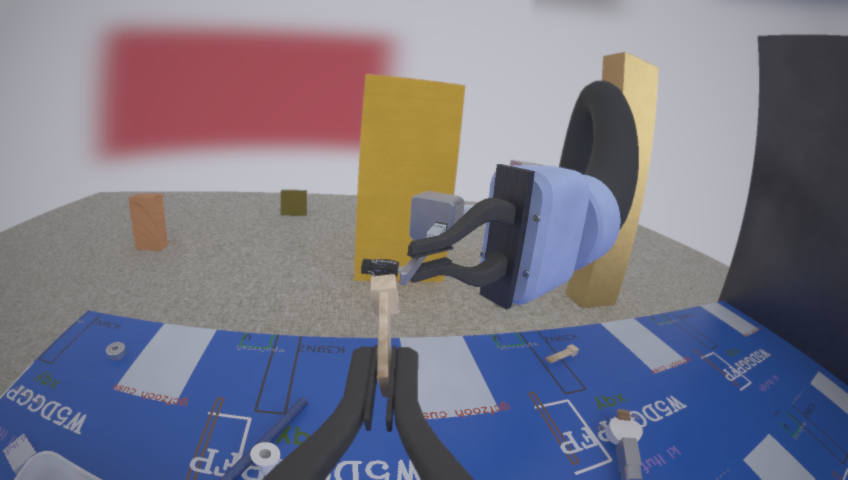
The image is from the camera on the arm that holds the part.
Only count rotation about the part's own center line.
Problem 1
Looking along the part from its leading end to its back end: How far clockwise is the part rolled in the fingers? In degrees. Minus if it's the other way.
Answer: 5
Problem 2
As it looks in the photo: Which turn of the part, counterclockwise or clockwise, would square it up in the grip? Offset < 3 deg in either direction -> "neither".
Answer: Clockwise
